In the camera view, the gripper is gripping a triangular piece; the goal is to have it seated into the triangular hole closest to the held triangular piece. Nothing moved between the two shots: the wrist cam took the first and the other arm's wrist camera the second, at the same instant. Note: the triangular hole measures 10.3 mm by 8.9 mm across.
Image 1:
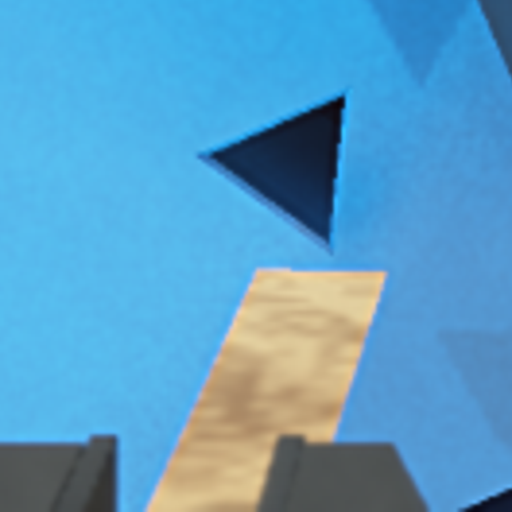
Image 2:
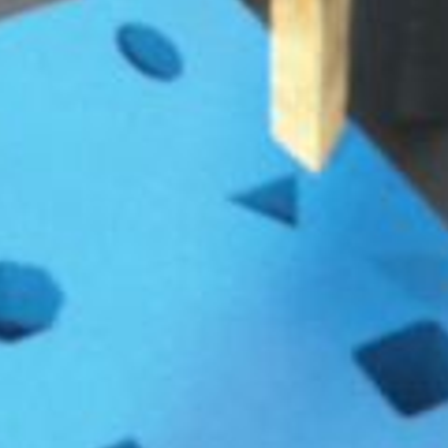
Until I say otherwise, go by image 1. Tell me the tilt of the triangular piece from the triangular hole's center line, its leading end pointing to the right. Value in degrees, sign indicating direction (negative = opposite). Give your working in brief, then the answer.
Leading end at [321, 308]
30 mm back along its center line: [260, 473]
If it were straight, that would be at [282, 463]
The difference has a component of 22.2 px to the left
At about 18.19 px/mm, that's 22.2 / 18.19 = 1.2 mm
Its tail end leans asin(1.2 / 30) = 2° that way, so its leading end points to the right
Answer: 2

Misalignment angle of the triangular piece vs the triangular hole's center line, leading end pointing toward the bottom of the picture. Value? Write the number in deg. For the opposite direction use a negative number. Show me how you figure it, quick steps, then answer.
Leading end at [321, 308]
30 mm back along its center line: [260, 473]
If it were straight, that would be at [282, 463]
The difference has a component of 10.2 px toward the bottom of the picture
At about 18.18 px/mm, that's 10.2 / 18.18 = 0.6 mm
Its tail end leans asin(0.6 / 30) = 1° that way, so its leading end points toward the top of the picture
Answer: -1

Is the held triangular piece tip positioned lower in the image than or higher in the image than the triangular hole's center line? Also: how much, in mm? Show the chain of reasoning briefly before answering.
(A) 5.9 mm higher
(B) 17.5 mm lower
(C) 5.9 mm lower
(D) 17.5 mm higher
Leading end at [321, 308], triangular hole at [293, 165]
Gap along the axis ≈ 13.5 mm
Pushed straight in, it lands at [336, 251]
Its miss has a component of 86.3 px toward the bottom of the picture
Scale that way ≈ 14.66 px/mm
Offset = 86.3 / 14.66 = 5.9 mm
Answer: C

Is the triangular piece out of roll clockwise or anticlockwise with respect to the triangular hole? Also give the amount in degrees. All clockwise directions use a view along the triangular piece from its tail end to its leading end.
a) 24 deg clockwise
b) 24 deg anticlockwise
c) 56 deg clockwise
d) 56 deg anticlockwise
a

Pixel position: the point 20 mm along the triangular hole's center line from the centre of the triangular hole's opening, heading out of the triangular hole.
[267, 243]

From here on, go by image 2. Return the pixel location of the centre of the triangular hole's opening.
[274, 198]

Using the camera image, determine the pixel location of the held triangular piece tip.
[310, 144]

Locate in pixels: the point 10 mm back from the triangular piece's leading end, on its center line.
[312, 77]

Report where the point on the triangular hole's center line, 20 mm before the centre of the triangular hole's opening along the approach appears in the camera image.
[281, 69]

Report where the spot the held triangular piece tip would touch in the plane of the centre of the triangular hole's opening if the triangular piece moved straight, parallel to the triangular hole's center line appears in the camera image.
[304, 229]
